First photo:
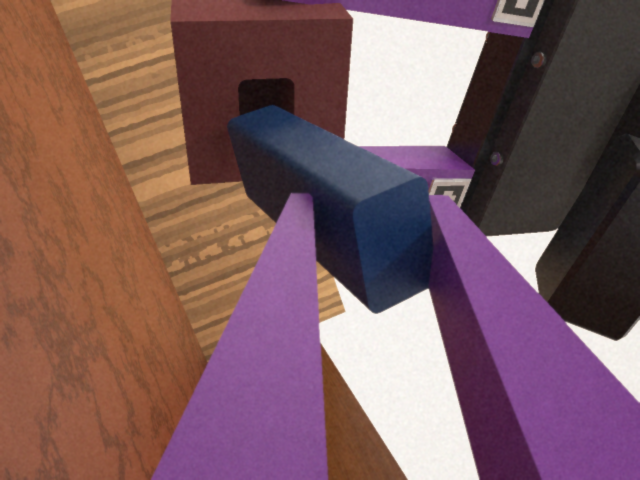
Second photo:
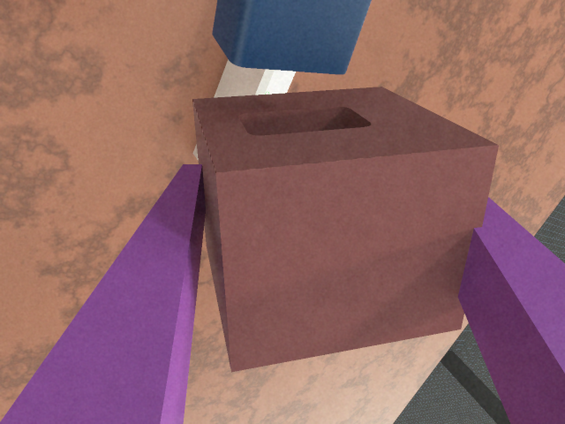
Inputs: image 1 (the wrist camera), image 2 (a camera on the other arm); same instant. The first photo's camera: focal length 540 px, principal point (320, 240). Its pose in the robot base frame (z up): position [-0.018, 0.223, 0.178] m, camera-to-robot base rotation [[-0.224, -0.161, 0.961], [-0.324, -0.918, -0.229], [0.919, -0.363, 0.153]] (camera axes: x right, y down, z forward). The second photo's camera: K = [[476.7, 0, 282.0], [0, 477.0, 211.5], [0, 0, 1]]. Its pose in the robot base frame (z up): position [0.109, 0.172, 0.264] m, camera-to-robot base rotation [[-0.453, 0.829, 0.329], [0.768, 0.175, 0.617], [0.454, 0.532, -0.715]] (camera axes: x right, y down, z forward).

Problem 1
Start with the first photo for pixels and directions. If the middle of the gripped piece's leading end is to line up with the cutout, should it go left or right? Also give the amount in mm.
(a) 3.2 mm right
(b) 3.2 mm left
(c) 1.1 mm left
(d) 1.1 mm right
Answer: a

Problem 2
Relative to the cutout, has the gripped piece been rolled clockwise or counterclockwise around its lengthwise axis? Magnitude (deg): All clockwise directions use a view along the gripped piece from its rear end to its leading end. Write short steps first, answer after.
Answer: Across its leading end, its midline runs from (237, 162) to (287, 144)
Matched to the cutout, that would run from (236, 158) to (288, 149)
So it's rolled about 10° counterclockwise
=> 10° counterclockwise

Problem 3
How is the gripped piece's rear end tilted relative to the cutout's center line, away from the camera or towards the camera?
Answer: Towards

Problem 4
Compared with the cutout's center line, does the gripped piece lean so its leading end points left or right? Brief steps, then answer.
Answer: Leading end at (262, 153)
50 mm back along its center line: (373, 231)
If it were straight, that would be at (296, 295)
The difference has a component of 89.4 px right
At about 5.94 px/mm, that's 89.4 / 5.94 = 15.1 mm
Its rear end leans asin(15.1 / 50) = 18° that way, so its leading end points left
=> Left

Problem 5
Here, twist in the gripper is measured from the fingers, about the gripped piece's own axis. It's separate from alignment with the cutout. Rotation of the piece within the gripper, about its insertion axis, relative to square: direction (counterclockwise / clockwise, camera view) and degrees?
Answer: counterclockwise, 14°

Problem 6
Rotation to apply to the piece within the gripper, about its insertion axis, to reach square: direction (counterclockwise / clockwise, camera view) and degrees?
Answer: clockwise, 14°

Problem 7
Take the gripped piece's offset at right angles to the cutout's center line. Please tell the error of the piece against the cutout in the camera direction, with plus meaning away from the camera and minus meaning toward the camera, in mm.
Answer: +2.8 mm

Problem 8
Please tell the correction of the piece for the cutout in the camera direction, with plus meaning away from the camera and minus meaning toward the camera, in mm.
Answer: -2.8 mm

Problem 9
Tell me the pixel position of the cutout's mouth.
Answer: (267, 119)

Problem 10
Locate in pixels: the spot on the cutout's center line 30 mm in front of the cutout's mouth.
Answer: (284, 181)

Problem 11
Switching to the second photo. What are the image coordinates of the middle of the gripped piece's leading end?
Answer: (279, 52)

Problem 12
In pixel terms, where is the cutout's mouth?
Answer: (303, 119)

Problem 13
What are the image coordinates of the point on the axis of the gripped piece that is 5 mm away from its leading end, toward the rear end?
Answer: (287, 23)

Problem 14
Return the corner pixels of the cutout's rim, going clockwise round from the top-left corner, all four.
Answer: (236, 114), (346, 105), (375, 126), (250, 136)

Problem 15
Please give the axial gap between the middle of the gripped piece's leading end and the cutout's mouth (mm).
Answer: 11.1

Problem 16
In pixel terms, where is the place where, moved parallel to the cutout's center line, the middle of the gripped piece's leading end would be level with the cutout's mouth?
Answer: (280, 117)

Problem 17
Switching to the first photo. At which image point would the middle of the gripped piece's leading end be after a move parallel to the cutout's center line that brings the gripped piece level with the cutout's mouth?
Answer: (257, 132)
